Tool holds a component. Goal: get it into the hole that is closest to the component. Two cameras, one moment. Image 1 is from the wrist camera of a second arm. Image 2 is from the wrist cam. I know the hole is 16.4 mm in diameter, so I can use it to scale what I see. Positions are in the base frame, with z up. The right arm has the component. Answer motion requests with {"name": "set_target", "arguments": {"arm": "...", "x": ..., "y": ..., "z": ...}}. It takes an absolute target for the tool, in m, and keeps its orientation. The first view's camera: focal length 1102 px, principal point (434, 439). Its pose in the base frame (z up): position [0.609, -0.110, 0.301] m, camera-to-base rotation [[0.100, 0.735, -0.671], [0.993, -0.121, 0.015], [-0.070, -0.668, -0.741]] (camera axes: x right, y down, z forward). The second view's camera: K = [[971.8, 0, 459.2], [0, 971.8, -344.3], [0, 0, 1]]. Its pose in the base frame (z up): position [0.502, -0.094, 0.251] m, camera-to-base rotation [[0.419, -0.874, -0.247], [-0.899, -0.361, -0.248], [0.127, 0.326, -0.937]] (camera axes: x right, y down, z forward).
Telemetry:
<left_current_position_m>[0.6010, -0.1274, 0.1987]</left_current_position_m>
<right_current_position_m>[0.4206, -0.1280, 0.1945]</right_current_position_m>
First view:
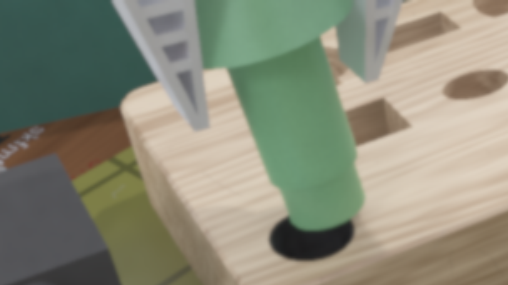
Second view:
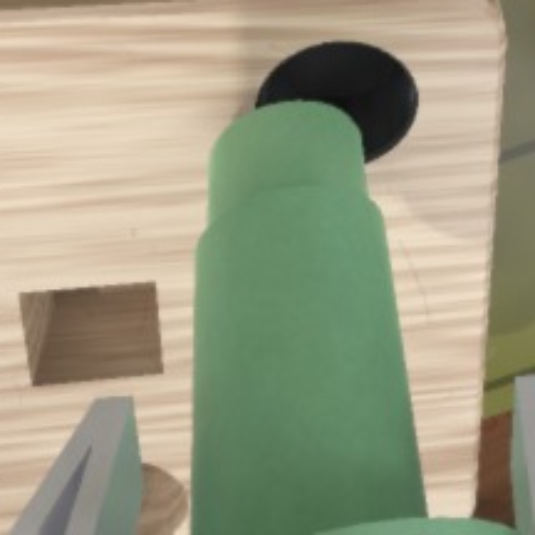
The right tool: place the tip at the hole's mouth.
{"name": "set_target", "arguments": {"arm": "right", "x": 0.4257, "y": -0.1319, "z": 0.1927}}
